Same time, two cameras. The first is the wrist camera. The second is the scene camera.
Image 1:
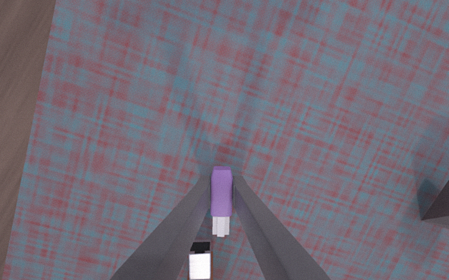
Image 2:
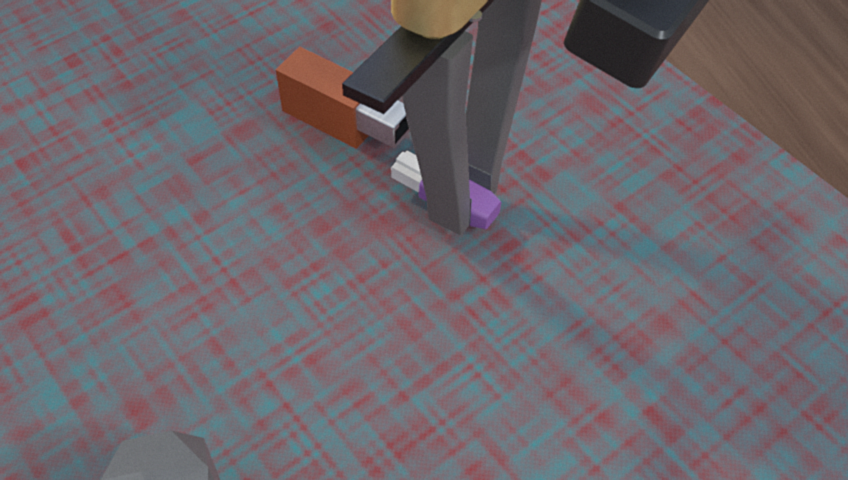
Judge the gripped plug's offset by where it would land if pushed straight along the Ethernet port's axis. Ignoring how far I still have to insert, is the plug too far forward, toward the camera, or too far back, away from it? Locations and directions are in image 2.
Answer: It's too far forward.

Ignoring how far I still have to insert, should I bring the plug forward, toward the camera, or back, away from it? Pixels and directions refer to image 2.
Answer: I should bring it back.

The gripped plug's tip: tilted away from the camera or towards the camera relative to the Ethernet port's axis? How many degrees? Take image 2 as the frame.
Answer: towards, 1 degree

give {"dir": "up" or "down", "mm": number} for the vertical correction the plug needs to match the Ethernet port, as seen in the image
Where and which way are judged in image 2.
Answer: {"dir": "up", "mm": 15}

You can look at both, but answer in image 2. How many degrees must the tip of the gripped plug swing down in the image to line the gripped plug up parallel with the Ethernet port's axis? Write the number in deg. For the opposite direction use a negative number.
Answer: 2
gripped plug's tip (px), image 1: [220, 231]
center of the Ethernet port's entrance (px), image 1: [200, 246]
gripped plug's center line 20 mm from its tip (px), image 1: [221, 205]
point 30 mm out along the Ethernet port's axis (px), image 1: [199, 206]
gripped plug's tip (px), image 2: [398, 163]
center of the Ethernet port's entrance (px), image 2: [403, 128]
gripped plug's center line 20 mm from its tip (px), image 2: [437, 185]
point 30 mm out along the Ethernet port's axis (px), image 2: [462, 157]
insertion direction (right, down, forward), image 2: [-0.84, -0.45, 0.32]
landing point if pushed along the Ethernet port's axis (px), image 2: [384, 156]
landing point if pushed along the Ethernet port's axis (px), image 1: [220, 240]
